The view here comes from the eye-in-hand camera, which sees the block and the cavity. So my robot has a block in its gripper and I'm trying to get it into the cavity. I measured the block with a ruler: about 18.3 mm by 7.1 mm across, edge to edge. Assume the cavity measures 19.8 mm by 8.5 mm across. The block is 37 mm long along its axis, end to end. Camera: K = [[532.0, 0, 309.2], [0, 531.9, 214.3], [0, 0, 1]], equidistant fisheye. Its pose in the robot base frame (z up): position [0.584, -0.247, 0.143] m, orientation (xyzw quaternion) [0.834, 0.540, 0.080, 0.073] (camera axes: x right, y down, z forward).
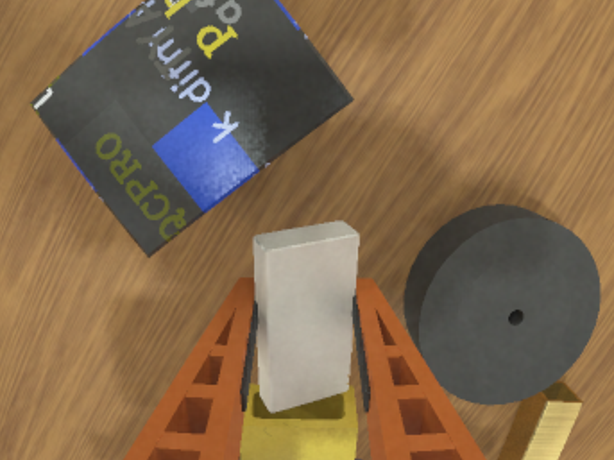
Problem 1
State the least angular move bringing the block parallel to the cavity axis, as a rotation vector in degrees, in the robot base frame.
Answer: [0, 0, 0]
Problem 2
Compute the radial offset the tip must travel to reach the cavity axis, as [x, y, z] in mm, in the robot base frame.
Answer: [-0.3, -1.3, 1.5]
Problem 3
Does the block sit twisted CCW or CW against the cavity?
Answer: It sits twisted 25° CCW.
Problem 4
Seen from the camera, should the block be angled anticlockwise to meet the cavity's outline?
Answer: No
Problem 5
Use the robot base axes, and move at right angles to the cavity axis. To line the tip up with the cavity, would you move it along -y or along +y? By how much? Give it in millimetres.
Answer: -y, 1.3 mm
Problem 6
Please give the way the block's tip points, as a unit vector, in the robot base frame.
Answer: [0.90, -0.40, -0.18]
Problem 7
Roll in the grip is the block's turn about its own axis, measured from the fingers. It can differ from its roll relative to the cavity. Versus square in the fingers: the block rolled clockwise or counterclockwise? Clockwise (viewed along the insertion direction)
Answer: Counterclockwise
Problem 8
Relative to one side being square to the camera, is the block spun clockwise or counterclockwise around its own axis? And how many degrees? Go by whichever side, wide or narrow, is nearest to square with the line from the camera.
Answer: Counterclockwise, 25°
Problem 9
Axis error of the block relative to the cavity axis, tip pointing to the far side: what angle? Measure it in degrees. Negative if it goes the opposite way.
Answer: 0
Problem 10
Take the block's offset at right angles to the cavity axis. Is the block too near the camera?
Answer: No
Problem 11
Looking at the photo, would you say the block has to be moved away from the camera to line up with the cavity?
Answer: No
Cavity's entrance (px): (298, 405)
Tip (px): (304, 392)
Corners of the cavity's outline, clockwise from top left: (253, 391), (343, 392), (345, 419), (250, 418)
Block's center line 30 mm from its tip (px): (306, 270)
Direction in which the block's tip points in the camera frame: [-0.02, 0.92, 0.38]
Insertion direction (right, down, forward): [-0.02, 0.92, 0.38]
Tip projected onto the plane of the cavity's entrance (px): (304, 400)
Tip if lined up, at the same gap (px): (298, 397)
